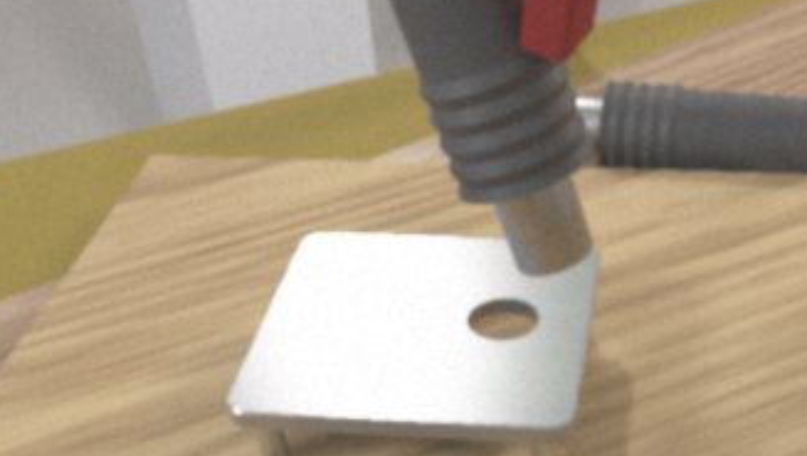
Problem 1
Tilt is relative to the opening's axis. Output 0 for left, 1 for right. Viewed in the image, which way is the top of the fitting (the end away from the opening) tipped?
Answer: 0
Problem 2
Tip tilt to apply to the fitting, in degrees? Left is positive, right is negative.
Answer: +16°
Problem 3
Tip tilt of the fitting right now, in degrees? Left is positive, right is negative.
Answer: -16°
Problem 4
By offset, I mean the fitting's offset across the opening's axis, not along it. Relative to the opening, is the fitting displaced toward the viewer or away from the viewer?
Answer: Toward the viewer
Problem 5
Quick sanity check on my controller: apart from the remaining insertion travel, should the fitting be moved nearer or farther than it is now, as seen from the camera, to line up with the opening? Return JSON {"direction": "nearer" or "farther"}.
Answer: {"direction": "farther"}
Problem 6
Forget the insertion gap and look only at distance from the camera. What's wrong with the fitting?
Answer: Too close to the camera.
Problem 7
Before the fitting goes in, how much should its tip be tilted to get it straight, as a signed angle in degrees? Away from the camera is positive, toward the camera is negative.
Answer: +9°
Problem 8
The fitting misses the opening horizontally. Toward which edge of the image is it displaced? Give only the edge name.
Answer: right
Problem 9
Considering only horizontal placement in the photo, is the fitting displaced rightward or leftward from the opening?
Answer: It's displaced rightward.
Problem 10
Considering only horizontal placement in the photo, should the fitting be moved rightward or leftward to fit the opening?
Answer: It should be moved leftward.
